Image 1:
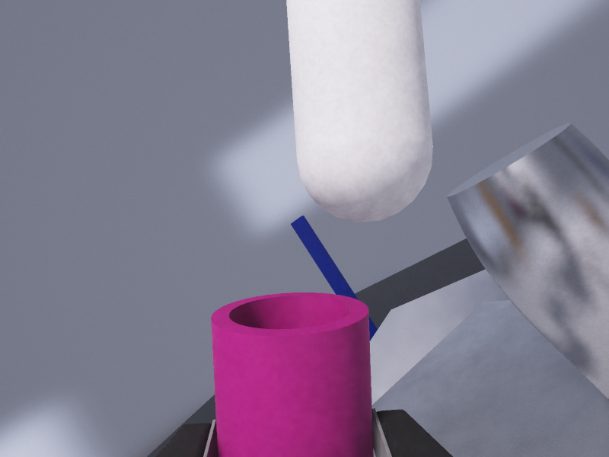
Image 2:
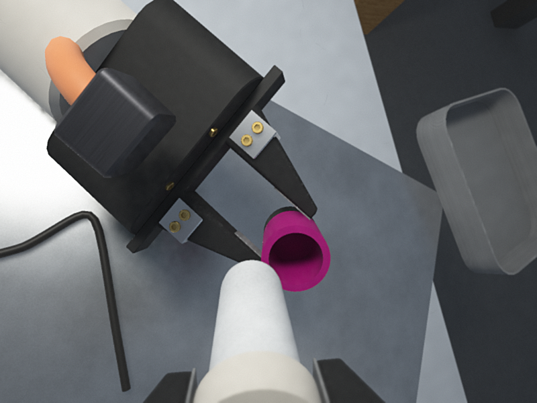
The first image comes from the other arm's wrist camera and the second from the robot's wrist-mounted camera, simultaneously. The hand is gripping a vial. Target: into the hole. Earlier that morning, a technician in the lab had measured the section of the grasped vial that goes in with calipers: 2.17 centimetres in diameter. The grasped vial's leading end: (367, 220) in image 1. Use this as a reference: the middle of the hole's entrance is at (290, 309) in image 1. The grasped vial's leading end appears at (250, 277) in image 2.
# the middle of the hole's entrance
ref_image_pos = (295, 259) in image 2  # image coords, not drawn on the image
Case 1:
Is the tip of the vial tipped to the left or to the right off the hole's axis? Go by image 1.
Right
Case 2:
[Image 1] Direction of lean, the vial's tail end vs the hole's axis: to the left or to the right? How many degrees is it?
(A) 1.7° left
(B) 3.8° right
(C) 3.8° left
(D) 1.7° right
A
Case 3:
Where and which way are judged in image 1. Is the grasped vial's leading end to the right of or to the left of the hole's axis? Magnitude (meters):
0.0144 m right
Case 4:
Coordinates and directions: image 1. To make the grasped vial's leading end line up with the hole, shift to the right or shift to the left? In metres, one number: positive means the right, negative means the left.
-0.0144
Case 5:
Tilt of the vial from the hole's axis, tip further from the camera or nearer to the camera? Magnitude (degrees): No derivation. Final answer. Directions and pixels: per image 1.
5.5° nearer
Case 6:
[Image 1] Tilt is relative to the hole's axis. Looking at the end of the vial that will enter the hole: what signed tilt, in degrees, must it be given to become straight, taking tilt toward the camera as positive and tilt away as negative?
-5.5°
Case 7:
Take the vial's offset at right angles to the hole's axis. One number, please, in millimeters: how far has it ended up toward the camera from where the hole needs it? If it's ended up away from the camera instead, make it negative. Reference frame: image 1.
+12.0 mm
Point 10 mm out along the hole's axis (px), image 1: (288, 259)
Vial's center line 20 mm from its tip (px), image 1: (358, 100)
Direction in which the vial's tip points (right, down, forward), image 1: [0.07, 1.00, -0.06]
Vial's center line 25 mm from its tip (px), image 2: (252, 313)
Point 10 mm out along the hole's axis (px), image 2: (297, 267)
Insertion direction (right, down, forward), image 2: [0.01, -0.17, 0.99]
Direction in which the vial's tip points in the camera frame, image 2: [-0.08, -0.21, 0.97]
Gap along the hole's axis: 0.0174 m
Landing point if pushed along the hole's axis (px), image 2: (253, 261)
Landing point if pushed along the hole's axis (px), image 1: (371, 326)
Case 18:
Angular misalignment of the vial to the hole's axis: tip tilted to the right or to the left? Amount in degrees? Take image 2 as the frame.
4.9° left
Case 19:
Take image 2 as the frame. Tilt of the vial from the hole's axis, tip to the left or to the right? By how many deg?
4.9° left
